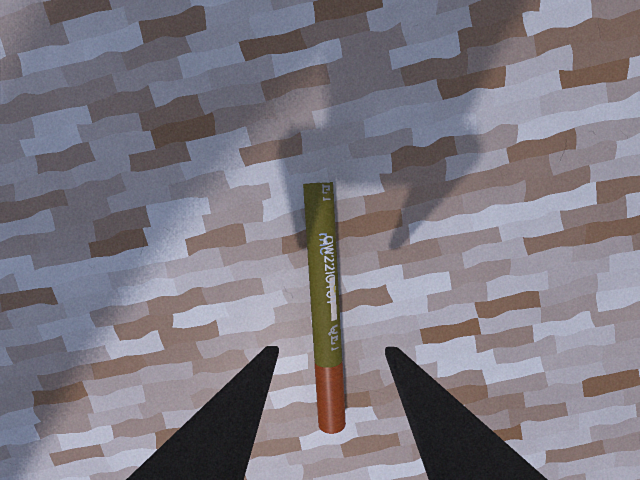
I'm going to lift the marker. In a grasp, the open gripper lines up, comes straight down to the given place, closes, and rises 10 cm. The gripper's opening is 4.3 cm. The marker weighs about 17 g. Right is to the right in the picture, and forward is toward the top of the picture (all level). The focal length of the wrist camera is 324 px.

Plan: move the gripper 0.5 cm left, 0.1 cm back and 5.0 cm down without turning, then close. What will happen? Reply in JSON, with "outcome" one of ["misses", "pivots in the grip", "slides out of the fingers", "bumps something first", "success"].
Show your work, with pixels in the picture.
Open fingertips: (283, 309) and (360, 310)
Their height above the table: 0.8 cm
Way in: clear.
The fingers overlap it by 0.8 cm from their tips.
Width at the pads: 1.5 cm
Once gripped, the pads press on it about 5° from head-on.
Weight: about 17 g
Center of mass: (325, 310), 0.1 cm horizontally from the middle of where it's gripped
The pads can hold that.
Answer: {"outcome": "success"}
